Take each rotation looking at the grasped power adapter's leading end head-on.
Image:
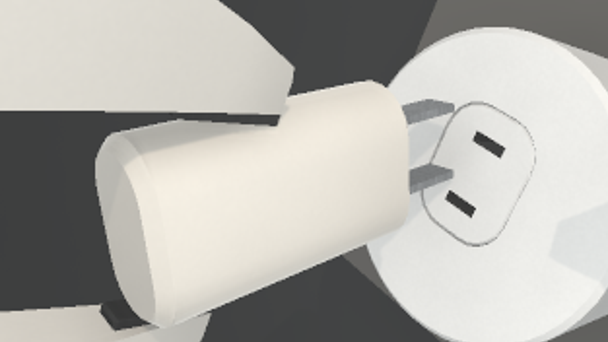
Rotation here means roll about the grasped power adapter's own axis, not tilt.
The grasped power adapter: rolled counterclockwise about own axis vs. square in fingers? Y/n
No
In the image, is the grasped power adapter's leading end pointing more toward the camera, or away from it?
Away
